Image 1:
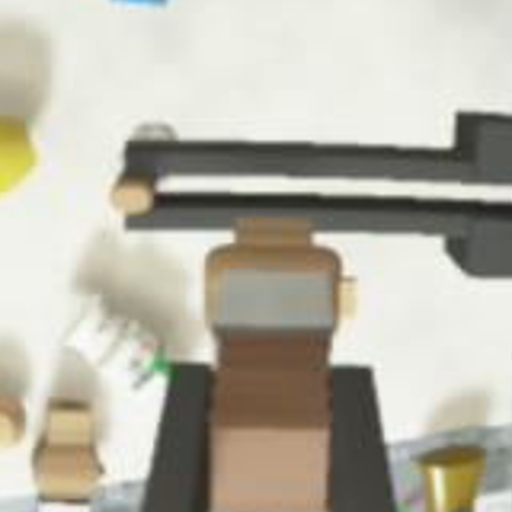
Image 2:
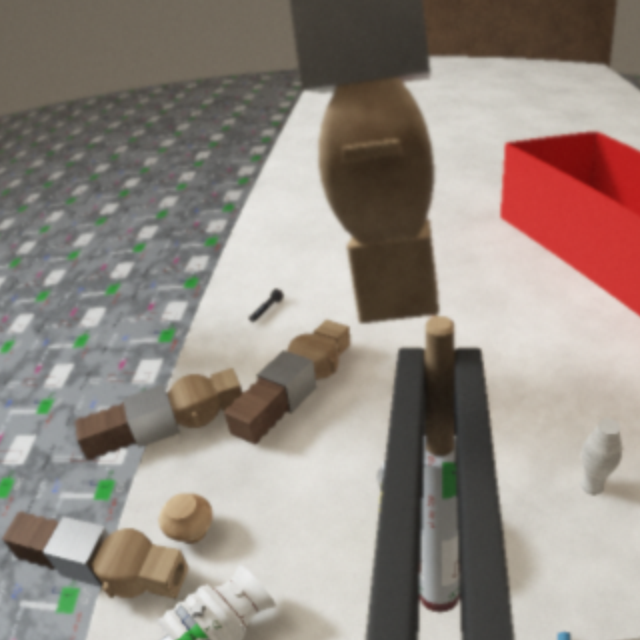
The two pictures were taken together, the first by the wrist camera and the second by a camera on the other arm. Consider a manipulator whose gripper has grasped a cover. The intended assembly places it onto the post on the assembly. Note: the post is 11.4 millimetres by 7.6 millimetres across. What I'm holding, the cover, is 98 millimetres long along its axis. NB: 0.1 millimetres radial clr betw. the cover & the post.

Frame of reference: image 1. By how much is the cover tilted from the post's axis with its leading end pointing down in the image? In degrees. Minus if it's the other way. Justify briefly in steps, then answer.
Leading end at [273, 246]
50 mm back along its center line: [272, 336]
If it were straight, that would be at [285, 311]
The difference has a component of 26.0 px down in the image
At about 4.85 px/mm, that's 26.0 / 4.85 = 5.4 mm
Its tail end leans asin(5.4 / 50) = 6° that way, so its leading end points up in the image
=> -6
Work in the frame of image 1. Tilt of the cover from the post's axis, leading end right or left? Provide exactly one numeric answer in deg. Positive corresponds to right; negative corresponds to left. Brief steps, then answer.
Leading end at [273, 246]
50 mm back along its center line: [272, 336]
If it were straight, that would be at [285, 311]
The difference has a component of 13.5 px left
At about 5.13 px/mm, that's 13.5 / 5.13 = 2.6 mm
Its tail end leans asin(2.6 / 50) = 3° that way, so its leading end points right
=> 3
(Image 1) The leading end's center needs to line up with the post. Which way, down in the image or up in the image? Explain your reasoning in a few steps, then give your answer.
Leading end at [273, 246], post at [129, 198]
Gap along the axis ≈ 18.1 mm
Pushed straight on, it lands at [270, 228]
Its miss has a component of 32.5 px down in the image
Scale that way ≈ 3.79 px/mm
Offset = 32.5 / 3.79 = 8.6 mm
=> Up
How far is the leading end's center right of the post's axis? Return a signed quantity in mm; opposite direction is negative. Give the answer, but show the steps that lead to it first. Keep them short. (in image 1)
Leading end at [273, 246], post at [129, 198]
Gap along the axis ≈ 18.1 mm
Pushed straight on, it lands at [270, 228]
Its miss has a component of 140.1 px right
Scale that way ≈ 3.91 px/mm
Offset = 140.1 / 3.91 = 35.8 mm
=> 35.8
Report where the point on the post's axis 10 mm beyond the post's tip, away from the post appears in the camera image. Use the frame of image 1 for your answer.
[126, 206]
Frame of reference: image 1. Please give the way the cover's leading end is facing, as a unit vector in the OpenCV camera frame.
[0.02, -0.53, 0.85]
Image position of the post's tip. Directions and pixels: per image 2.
[440, 322]
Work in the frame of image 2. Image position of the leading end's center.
[400, 305]
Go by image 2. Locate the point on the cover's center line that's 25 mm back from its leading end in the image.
[383, 174]
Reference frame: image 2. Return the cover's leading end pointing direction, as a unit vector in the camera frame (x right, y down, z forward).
[0.11, 0.89, 0.44]
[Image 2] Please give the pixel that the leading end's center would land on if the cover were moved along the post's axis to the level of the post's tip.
[403, 389]
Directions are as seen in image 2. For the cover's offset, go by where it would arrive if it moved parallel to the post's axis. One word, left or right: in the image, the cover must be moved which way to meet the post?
right
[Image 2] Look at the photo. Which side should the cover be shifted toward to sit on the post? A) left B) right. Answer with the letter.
B
